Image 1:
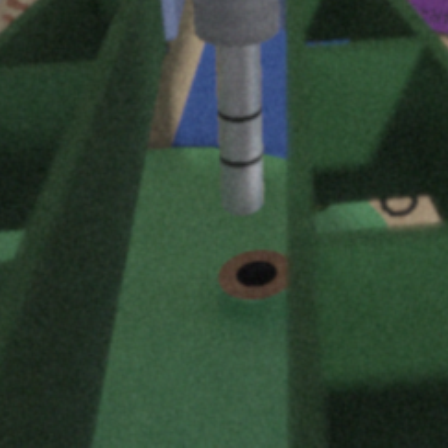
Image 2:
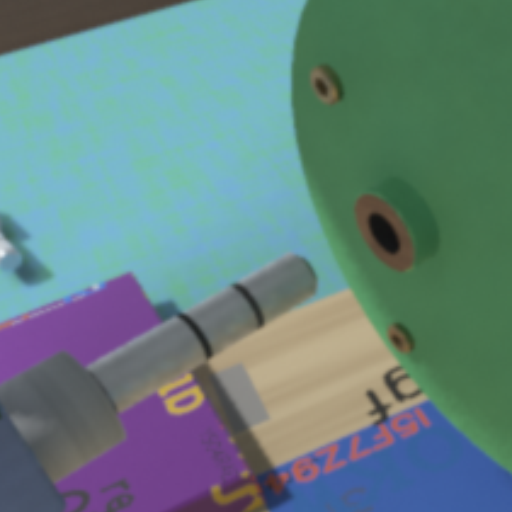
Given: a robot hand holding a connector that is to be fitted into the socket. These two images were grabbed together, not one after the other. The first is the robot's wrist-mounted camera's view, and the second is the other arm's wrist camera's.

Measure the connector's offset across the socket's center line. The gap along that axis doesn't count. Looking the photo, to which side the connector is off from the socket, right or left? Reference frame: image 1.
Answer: Left

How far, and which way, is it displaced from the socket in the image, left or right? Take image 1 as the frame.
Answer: 1.5 mm left

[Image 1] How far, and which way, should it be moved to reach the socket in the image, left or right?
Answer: 1.5 mm right

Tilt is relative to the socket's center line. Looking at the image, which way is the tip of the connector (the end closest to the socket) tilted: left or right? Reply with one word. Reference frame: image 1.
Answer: left

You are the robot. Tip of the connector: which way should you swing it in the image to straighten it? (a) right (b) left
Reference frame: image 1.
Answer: a

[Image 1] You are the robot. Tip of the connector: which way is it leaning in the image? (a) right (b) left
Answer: b

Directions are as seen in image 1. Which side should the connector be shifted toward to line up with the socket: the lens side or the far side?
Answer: the far side
